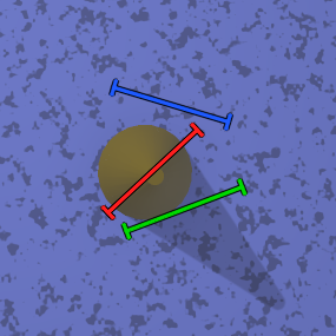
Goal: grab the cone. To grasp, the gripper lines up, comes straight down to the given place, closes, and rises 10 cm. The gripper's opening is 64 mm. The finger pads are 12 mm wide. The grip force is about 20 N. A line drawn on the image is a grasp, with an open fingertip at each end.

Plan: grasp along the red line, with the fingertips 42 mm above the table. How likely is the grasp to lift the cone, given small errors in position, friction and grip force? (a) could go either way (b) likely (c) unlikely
b
